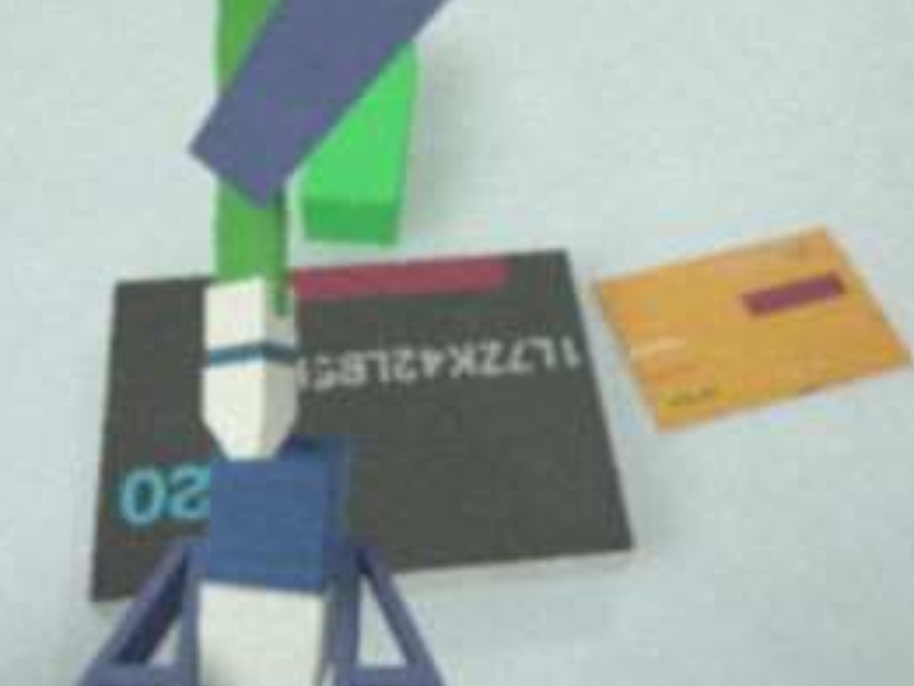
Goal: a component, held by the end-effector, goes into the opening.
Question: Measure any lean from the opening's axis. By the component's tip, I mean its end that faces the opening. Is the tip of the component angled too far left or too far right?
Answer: Too far right
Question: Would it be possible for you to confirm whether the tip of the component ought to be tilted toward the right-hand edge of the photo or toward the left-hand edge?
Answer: It ought to be tilted toward the left-hand edge.
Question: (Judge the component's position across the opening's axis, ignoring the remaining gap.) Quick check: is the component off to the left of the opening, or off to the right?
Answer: It's off to the left.
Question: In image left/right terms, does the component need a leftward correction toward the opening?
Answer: No
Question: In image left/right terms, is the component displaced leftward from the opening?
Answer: Yes
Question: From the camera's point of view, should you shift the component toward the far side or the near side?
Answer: The far side
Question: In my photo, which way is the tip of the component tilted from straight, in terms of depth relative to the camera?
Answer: Toward the camera
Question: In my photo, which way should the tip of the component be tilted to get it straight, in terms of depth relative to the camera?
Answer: Away from the camera
